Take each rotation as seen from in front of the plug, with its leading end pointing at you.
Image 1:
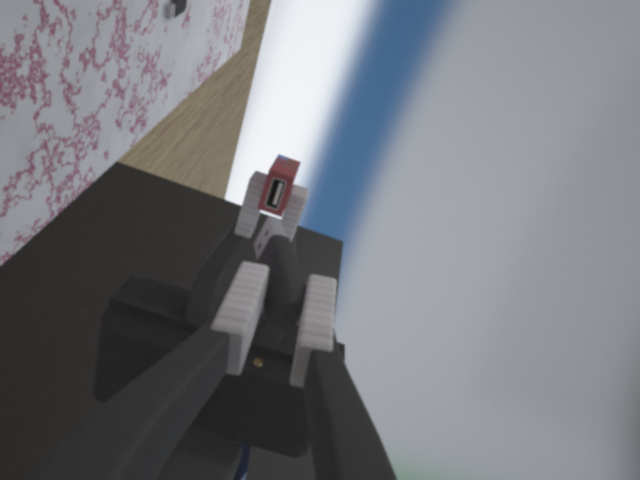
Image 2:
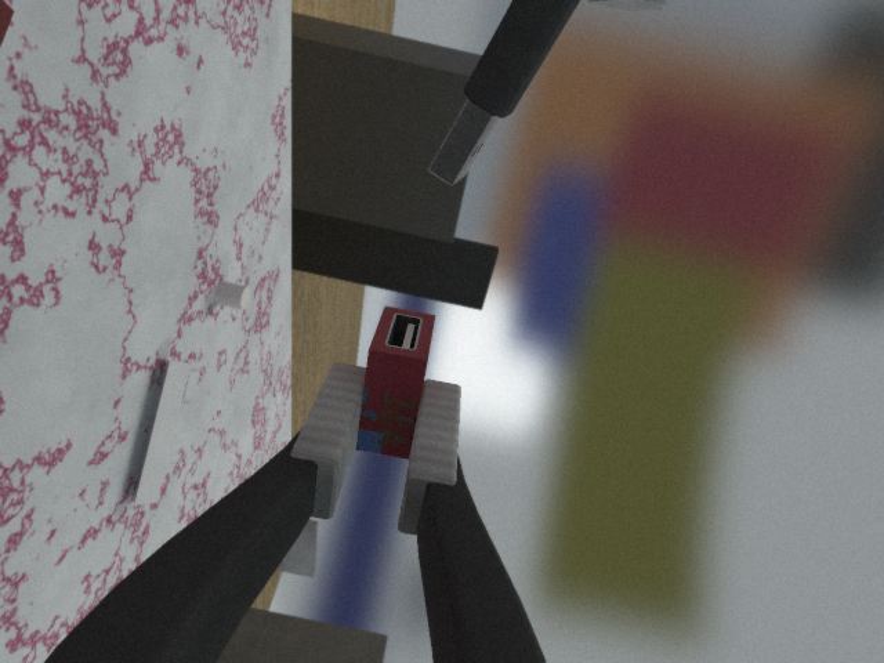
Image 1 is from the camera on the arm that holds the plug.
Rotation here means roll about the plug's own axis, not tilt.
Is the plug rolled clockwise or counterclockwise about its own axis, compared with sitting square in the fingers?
counterclockwise
